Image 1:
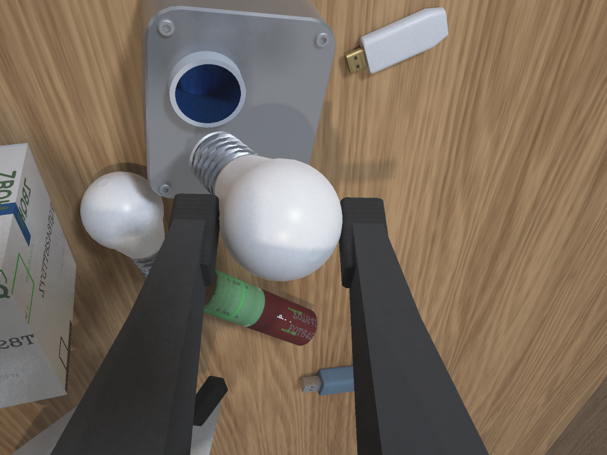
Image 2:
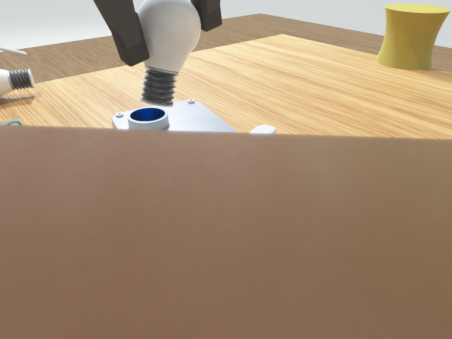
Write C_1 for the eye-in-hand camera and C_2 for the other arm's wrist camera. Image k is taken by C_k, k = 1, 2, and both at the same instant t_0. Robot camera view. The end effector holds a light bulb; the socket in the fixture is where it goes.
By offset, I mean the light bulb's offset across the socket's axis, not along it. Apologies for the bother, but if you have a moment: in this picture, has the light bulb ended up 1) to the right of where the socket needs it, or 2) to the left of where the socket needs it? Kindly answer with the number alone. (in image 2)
1
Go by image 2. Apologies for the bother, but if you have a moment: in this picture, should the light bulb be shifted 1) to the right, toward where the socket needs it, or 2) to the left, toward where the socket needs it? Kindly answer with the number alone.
2
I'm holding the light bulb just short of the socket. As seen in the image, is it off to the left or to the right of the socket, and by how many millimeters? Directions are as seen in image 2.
To the right, 5 mm
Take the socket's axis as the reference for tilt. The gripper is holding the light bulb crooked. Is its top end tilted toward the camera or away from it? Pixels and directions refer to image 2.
away
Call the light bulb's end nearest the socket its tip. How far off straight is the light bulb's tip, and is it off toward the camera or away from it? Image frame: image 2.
13°, toward the camera
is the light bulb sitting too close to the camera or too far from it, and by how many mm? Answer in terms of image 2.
too close to the camera, 13 mm
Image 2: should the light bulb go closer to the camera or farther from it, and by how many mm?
farther from the camera, 13 mm
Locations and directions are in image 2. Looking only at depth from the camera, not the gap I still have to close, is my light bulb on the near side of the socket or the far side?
It's on the near side.
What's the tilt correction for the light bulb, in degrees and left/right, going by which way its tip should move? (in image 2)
15° right
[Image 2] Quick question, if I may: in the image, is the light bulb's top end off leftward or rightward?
It is off 15° rightward.
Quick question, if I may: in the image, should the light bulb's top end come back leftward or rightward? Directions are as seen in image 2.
It should come back 15° leftward.
